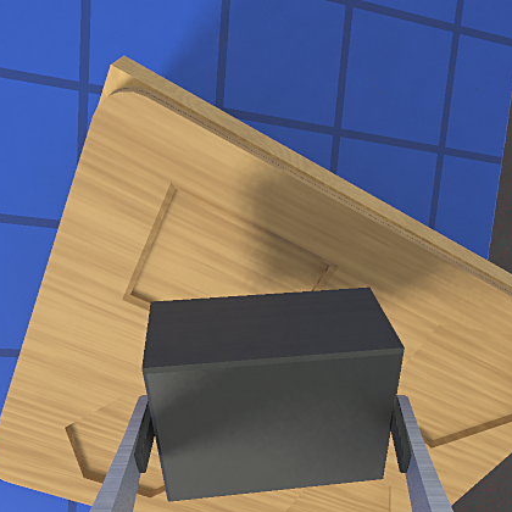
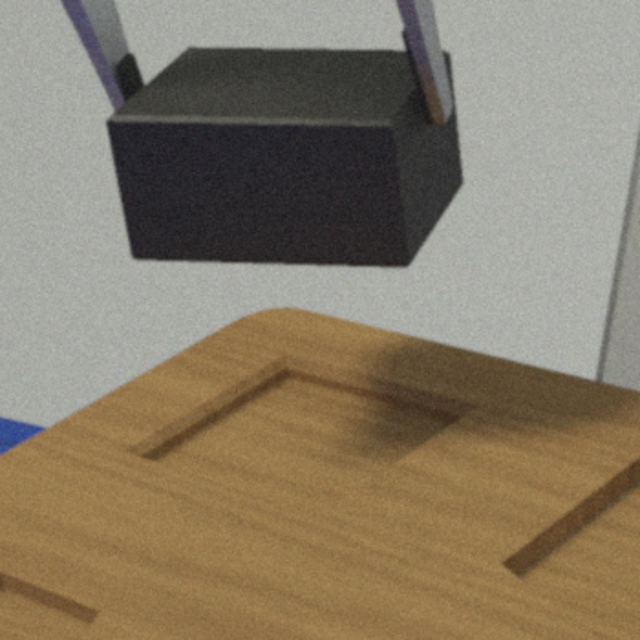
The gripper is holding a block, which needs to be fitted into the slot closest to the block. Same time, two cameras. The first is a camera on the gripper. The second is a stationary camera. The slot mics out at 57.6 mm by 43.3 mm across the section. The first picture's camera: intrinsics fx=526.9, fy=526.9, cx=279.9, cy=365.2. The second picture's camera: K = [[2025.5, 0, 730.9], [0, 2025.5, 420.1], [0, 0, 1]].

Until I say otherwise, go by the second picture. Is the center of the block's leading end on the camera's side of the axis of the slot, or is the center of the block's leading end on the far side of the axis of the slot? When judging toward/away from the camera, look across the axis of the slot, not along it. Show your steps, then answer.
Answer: The second picture: leading end at (304, 223), slot at (300, 428)
The first picture: leading end at (264, 359), slot at (228, 283)
Let g be the gap along the axis, d the offset away from the second picture's camera, and s the offset to the right in the second picture
s ≈ 11.5 mm
In the second picture it looks 40.1 mm out along the axis: 0.89 g + 0.45 d - 0.01 s = 40.1
In the first picture it looks 19.8 mm out along the axis: 0.48 g - 0.74 d - 0.47 s = 19.8
Solving: g = 47.0 mm, d = -3.6 mm
Answer: camera's side
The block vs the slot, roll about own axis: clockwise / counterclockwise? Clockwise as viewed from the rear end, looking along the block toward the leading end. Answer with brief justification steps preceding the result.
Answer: Across its leading end, its midline runs from (176, 220) to (434, 226)
Matched to the slot, that would run from (214, 196) to (400, 252)
So it's rolled about 29° counterclockwise
Answer: counterclockwise
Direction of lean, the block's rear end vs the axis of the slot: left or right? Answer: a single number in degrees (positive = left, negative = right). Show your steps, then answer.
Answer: Leading end at (304, 223)
30 mm back along its center line: (283, 82)
If it were straight, that would be at (268, 83)
The difference has a component of 15.7 px right
At about 5.19 px/mm, that's 15.7 / 5.19 = 3.0 mm
Its rear end leans asin(3.0 / 30) = 6° that way, so its leading end points left
Answer: -6
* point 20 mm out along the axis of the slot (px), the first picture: (226, 313)
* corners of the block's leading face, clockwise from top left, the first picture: (155, 302), (365, 288), (353, 405), (174, 421)
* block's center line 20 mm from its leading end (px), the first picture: (272, 405)
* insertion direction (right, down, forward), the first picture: [-0.03, -0.61, 0.79]
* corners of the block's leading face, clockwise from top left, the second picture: (211, 183), (458, 188), (406, 268), (138, 260)
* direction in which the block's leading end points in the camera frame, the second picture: [0.03, 0.88, 0.48]
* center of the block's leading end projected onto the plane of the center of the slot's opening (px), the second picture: (355, 422)
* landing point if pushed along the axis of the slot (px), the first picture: (263, 279)
